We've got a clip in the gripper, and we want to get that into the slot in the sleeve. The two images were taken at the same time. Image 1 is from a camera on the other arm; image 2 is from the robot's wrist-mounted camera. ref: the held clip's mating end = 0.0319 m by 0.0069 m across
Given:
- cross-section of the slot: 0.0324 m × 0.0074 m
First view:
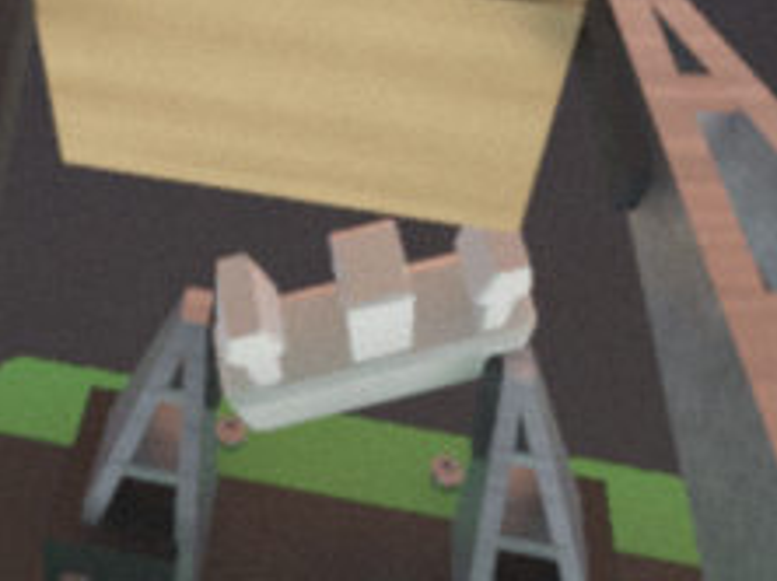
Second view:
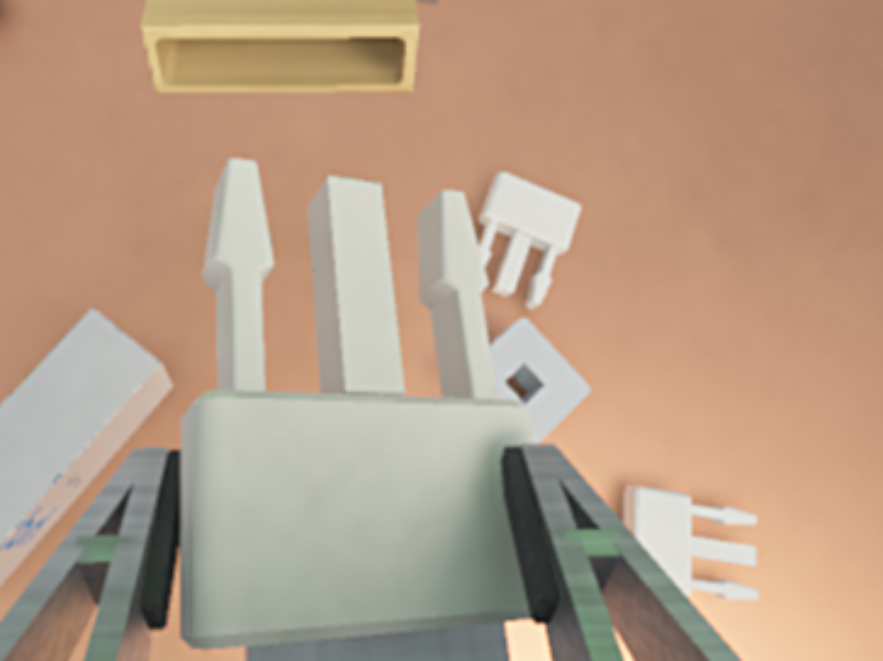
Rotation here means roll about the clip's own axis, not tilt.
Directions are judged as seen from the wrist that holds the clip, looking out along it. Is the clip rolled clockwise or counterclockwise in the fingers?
clockwise
